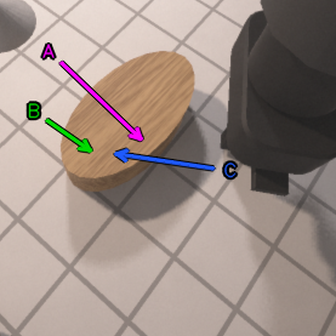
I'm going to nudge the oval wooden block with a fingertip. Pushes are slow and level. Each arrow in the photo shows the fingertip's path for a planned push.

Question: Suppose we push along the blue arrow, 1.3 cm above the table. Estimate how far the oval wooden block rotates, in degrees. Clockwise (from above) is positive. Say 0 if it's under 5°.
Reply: 30
